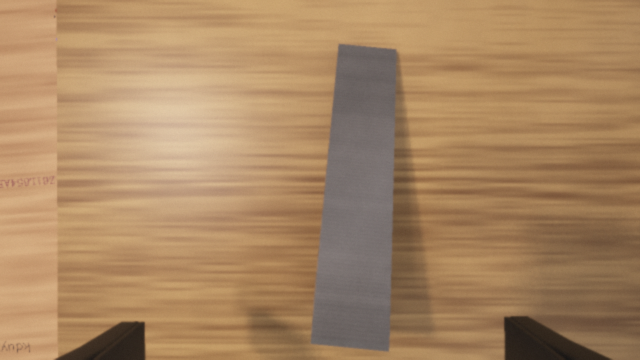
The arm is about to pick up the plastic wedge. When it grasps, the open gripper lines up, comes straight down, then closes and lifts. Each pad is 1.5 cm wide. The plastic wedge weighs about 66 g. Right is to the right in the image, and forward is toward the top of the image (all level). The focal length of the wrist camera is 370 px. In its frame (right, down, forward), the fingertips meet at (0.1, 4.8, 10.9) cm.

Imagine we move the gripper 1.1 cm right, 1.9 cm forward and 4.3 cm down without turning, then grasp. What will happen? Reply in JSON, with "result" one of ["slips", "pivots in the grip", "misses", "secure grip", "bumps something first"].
{"result": "secure grip"}
